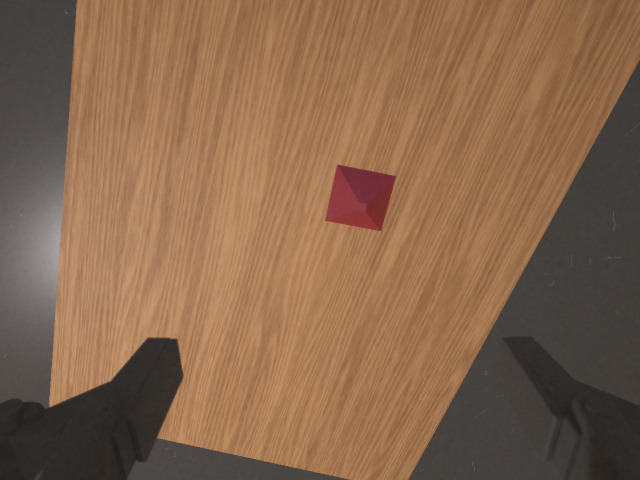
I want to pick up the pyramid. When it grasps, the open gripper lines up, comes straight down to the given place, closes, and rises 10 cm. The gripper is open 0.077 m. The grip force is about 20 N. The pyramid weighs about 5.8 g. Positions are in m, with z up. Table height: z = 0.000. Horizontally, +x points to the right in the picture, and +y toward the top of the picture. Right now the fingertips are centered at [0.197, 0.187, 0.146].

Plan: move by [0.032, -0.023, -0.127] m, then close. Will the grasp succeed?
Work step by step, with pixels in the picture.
Open fingertips: [315, 241] and [457, 241]
Their height above the table: 0.020 m
Way in: clear.
Between the pads: nothing. They close 0.013 m short of it.
Answer: No.

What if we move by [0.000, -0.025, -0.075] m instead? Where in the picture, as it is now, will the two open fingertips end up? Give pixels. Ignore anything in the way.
[241, 292] and [420, 292]

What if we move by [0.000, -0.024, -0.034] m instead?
[220, 351] and [446, 350]
